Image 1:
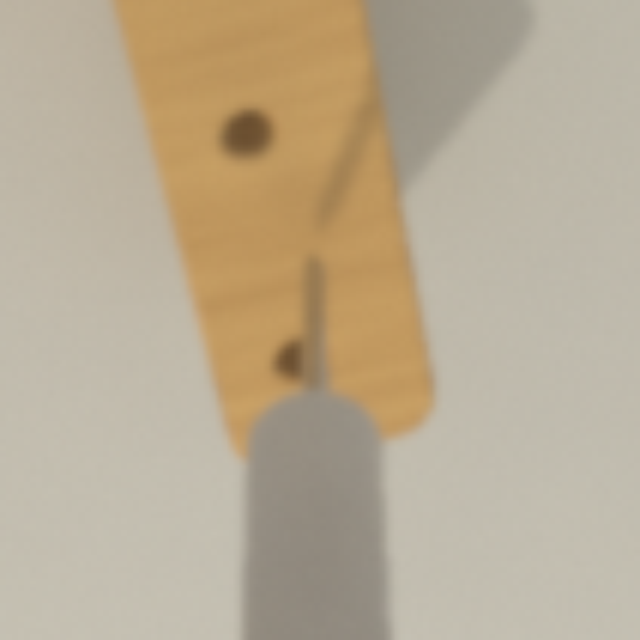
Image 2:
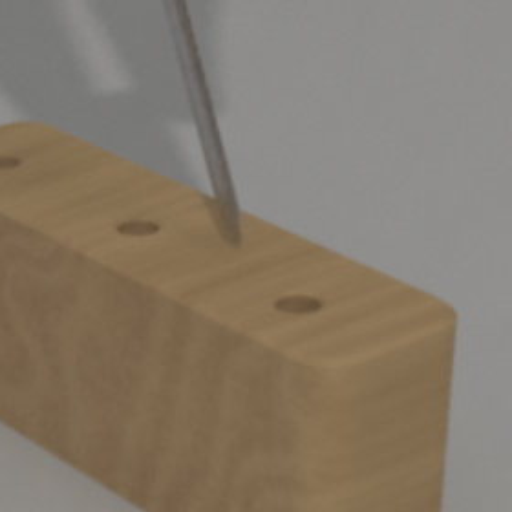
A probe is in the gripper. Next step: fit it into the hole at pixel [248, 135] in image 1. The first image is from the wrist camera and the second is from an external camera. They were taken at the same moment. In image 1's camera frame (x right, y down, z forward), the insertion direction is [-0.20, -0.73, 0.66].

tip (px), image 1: (313, 253)
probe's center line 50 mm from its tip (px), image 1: (315, 582)
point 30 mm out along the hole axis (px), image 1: (317, 382)
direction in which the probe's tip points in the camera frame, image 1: [-0.02, -0.58, 0.82]
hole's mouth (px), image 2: (138, 225)
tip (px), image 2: (237, 241)
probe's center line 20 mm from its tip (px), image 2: (188, 55)
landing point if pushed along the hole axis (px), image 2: (237, 253)
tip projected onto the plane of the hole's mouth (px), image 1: (310, 243)
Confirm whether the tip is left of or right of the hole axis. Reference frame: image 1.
right
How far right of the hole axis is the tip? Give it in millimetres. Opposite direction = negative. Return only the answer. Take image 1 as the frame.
2.4
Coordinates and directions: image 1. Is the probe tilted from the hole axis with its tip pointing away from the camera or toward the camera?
away
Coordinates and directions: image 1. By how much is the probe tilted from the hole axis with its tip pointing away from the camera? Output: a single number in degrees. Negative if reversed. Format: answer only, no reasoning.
14
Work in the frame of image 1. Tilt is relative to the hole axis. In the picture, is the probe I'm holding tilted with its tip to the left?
No
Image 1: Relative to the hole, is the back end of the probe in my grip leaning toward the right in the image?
No
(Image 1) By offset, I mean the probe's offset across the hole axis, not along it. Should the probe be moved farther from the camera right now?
No
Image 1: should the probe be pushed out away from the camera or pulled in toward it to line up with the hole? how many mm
pulled in toward the camera, 12.2 mm
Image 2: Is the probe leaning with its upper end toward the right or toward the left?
Its upper end is leaning toward the left.
